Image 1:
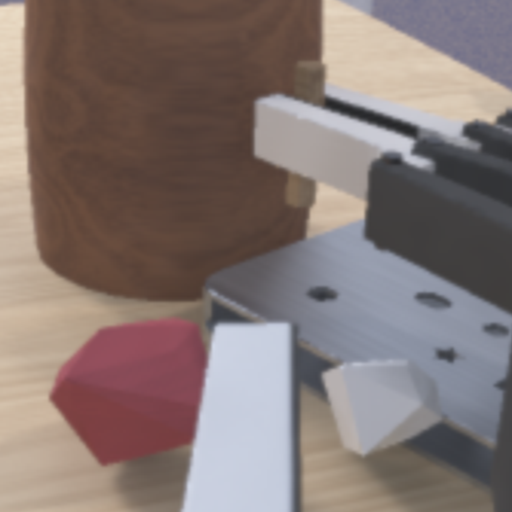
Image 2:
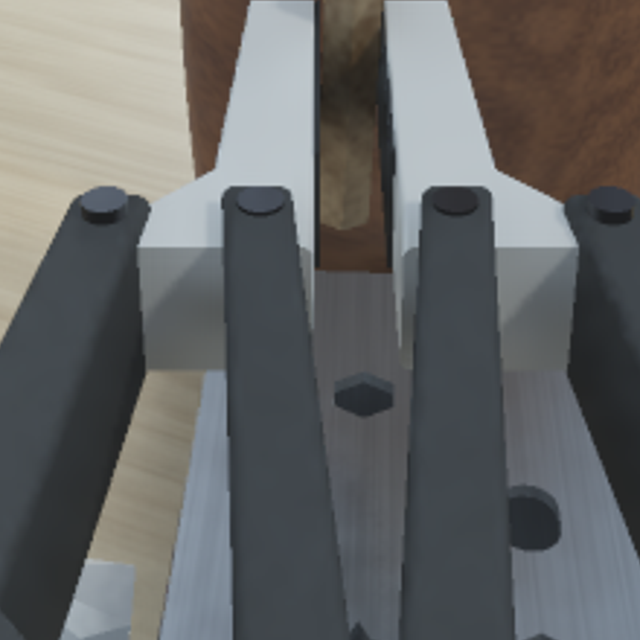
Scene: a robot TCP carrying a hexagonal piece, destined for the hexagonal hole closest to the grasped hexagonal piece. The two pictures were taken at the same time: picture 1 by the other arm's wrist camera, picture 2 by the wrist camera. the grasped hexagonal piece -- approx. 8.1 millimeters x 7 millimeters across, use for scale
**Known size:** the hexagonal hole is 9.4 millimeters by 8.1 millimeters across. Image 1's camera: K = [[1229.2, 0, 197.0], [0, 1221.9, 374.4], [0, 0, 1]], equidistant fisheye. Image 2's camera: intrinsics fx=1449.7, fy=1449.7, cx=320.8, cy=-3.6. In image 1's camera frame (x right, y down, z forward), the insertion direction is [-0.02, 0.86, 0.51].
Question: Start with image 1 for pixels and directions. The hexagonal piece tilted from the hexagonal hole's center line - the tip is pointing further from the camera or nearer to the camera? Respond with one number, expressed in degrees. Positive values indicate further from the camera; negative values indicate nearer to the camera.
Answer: -1.6

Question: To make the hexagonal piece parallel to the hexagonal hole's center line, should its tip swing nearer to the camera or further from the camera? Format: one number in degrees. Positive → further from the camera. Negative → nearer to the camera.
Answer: +1.6

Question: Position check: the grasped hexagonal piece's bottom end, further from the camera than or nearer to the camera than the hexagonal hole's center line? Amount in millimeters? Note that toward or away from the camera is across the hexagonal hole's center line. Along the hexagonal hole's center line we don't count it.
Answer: 1.7 mm further

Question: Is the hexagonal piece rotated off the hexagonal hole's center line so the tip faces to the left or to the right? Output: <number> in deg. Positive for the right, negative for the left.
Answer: -0.8
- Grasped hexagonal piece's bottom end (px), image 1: (301, 202)
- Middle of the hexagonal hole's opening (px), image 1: (322, 293)
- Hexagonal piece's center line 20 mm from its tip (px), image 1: (306, 129)
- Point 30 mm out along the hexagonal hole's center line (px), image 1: (330, 189)
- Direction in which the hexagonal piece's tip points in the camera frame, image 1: [-0.04, 0.87, 0.49]
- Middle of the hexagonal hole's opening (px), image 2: (363, 394)
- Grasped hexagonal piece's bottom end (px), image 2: (341, 213)
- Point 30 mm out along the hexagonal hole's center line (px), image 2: (369, 210)
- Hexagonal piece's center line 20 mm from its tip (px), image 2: (348, 81)
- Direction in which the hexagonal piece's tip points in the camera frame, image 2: [-0.04, 0.90, 0.43]
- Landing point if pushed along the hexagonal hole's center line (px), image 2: (338, 361)
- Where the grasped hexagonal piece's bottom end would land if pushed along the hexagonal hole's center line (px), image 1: (295, 288)

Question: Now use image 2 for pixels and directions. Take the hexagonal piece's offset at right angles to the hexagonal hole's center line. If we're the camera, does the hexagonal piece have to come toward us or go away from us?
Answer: toward us

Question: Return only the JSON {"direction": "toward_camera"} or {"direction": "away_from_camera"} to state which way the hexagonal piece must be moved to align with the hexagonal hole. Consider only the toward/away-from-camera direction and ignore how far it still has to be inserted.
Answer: {"direction": "toward_camera"}
